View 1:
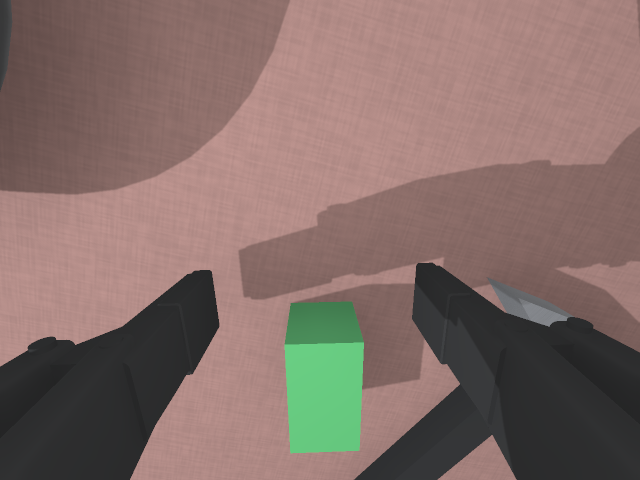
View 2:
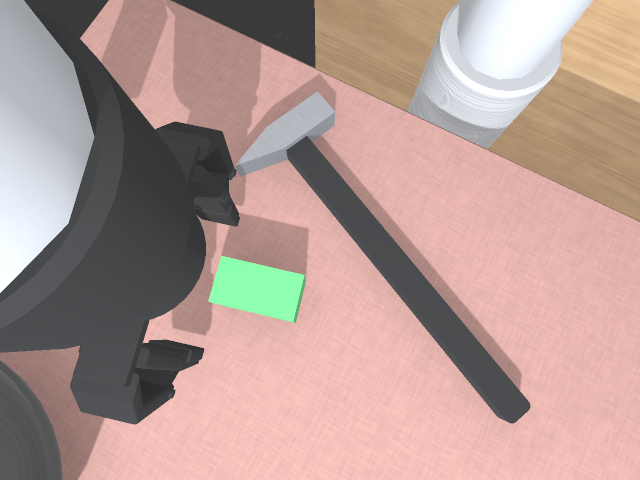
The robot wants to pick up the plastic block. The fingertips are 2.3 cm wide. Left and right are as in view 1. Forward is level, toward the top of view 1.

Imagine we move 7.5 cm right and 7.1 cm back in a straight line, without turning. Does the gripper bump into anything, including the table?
Yes.
